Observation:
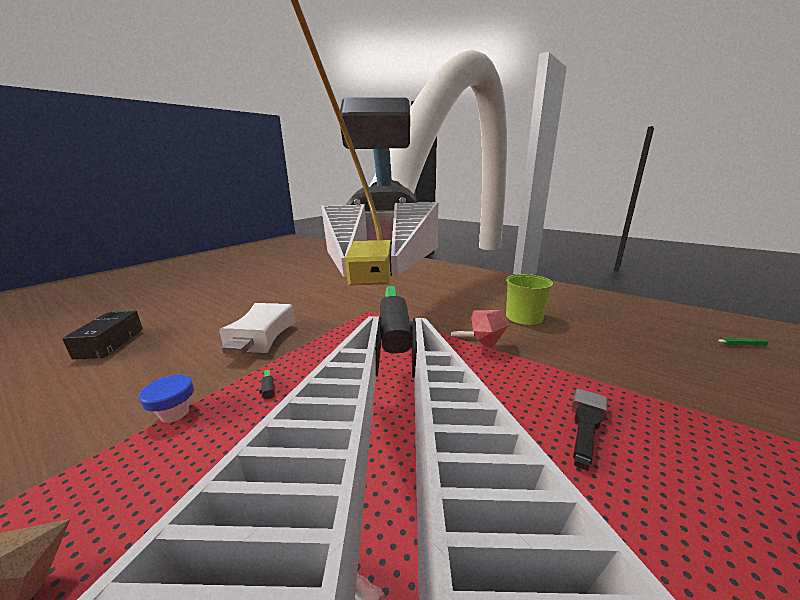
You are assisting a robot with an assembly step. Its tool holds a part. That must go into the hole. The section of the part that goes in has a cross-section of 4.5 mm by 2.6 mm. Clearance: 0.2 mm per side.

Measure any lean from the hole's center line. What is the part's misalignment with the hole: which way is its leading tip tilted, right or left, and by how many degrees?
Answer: Left, 6 degrees

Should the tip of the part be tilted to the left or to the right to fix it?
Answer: The tip should be tilted to the right.

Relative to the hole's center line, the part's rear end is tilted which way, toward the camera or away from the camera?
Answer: Away

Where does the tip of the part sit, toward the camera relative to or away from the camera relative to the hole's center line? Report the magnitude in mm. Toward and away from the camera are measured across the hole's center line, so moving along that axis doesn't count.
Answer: 4.5 mm toward

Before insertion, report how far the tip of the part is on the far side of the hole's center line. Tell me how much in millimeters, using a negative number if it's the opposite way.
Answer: -4.5

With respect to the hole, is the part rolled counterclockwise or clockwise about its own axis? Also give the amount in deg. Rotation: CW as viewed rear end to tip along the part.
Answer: Can't tell exactly from this view: somewhere between 17° clockwise and 11° counterclockwise. A closer look or another angle would help.

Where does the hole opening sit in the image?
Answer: (374, 269)

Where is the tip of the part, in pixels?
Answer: (390, 288)

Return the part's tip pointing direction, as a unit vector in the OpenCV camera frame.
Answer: [-0.09, -0.48, 0.87]

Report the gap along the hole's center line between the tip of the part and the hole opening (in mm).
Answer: 29.6

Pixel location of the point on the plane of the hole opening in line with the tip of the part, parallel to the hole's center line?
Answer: (393, 264)
